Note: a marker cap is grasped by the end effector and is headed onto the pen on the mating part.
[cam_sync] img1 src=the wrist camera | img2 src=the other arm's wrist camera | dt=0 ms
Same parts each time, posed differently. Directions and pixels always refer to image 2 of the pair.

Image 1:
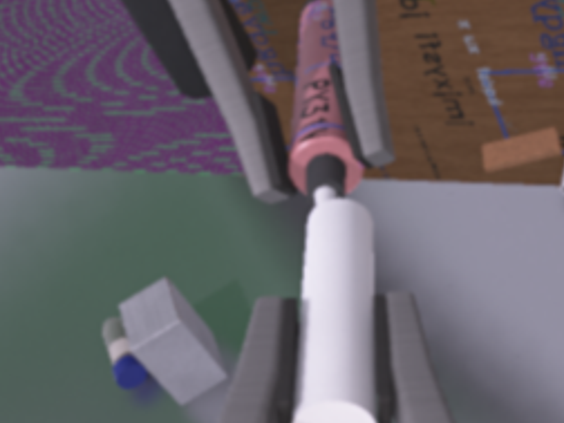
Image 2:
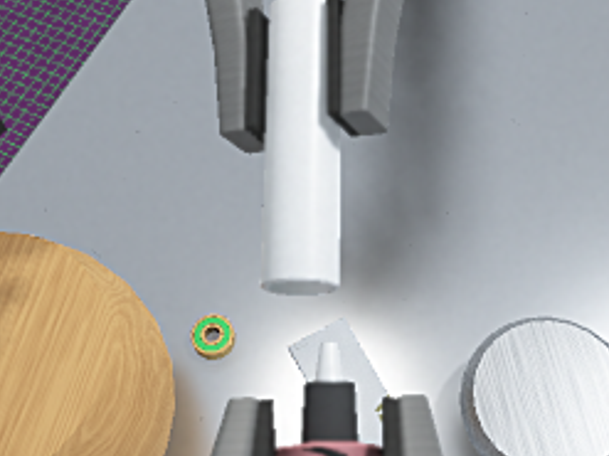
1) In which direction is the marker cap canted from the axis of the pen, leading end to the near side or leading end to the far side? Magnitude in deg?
1° to the far side

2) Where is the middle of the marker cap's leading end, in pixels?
(299, 288)

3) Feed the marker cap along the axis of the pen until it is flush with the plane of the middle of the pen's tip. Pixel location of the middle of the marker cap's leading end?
(299, 341)

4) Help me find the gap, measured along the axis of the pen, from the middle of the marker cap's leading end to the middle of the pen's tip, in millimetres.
8.6

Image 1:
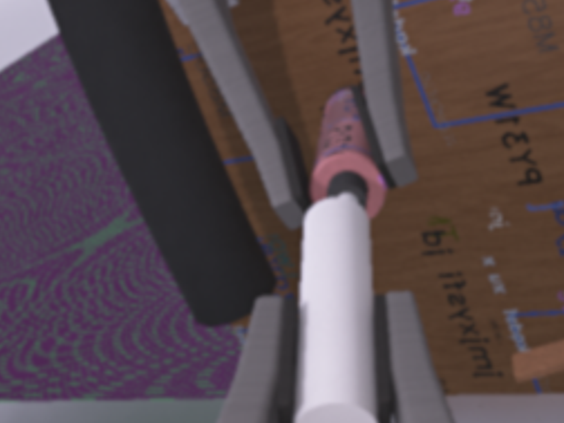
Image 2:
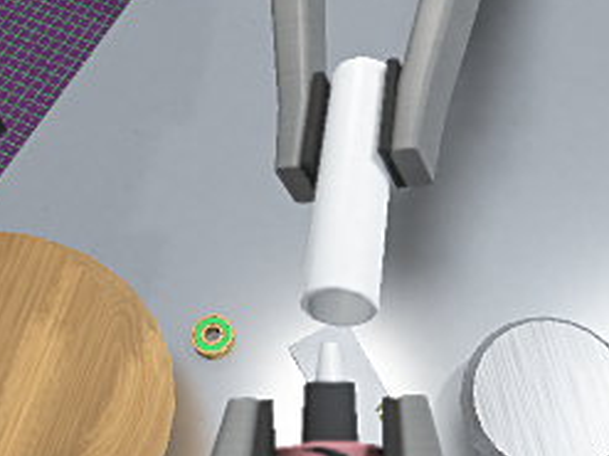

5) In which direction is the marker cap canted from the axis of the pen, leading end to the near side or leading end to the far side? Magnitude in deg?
18° to the near side

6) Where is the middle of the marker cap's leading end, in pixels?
(338, 308)

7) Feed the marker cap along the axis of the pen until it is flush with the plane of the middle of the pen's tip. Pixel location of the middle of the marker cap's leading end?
(338, 342)

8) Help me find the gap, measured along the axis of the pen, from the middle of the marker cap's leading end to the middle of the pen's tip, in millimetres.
5.7

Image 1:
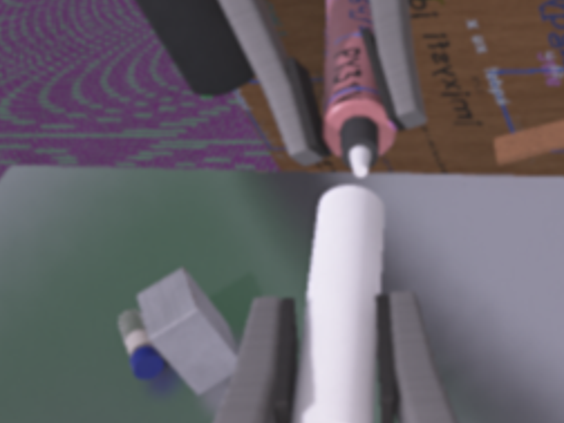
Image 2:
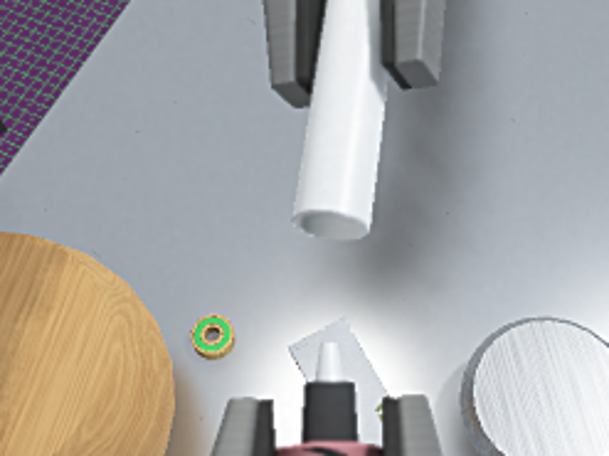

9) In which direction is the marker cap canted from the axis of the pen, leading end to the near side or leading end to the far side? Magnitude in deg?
6° to the near side

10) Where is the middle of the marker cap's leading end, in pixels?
(330, 227)

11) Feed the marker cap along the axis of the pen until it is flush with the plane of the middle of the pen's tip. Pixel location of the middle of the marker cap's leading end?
(331, 338)

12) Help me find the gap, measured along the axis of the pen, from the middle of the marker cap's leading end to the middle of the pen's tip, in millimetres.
18.4

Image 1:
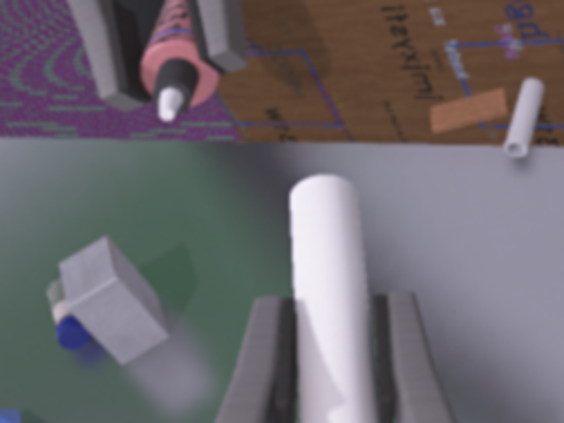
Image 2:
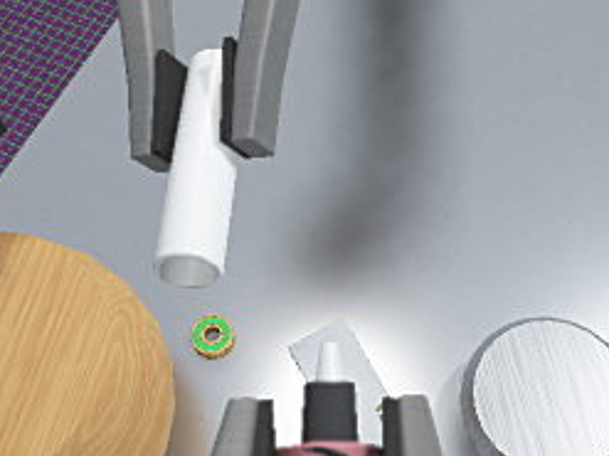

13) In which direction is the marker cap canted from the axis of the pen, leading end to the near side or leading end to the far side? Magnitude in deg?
16° to the near side

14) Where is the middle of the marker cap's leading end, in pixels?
(187, 271)

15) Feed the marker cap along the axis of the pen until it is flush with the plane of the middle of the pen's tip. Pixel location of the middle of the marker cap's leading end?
(183, 365)

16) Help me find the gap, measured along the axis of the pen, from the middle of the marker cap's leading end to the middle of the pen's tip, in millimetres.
17.3

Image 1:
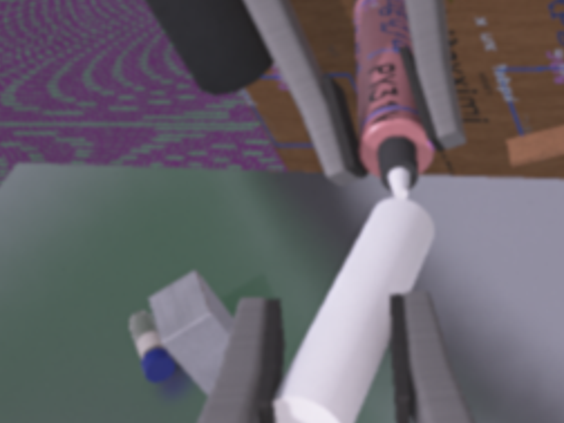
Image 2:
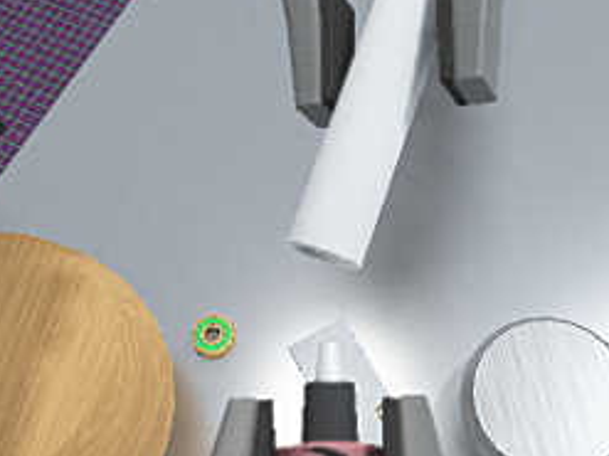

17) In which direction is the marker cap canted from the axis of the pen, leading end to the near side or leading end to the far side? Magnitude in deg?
7° to the far side

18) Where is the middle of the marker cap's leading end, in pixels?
(323, 256)

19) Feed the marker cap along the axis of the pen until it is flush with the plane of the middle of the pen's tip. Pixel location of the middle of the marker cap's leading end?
(323, 340)

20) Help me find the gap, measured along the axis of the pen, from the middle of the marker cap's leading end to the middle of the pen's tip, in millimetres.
13.8
